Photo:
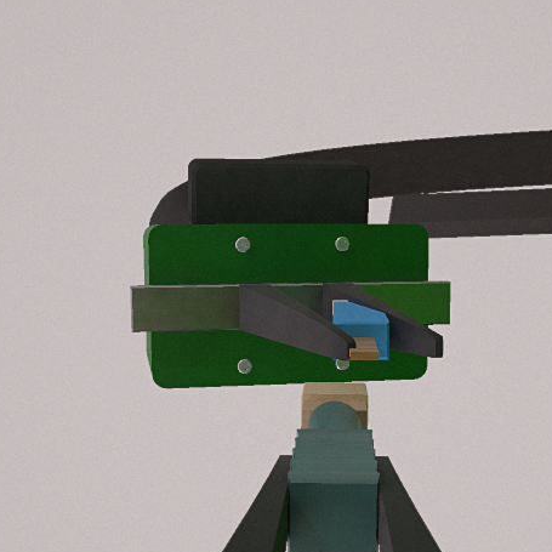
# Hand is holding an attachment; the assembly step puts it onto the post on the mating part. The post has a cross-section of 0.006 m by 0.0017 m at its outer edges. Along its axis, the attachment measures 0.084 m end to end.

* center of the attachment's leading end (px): [334, 402]
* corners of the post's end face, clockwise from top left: [350, 352], [378, 352], [378, 360], [350, 360]
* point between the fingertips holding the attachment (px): [333, 468]
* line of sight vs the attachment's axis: 10°
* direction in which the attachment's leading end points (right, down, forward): [0.00, -0.14, 0.99]
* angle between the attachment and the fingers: 0°

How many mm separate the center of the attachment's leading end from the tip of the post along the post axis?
Can't tell exactly when looking along the axis: roughly 0 to 20 mm. A look from the side would help.
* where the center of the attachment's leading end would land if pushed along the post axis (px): [334, 401]
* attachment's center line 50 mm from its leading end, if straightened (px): [334, 457]

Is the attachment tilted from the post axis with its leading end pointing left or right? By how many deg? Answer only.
0°

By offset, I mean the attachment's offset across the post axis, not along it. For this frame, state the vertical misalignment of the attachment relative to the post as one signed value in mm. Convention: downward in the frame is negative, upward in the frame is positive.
-9.6 mm

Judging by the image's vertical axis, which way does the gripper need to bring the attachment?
Up
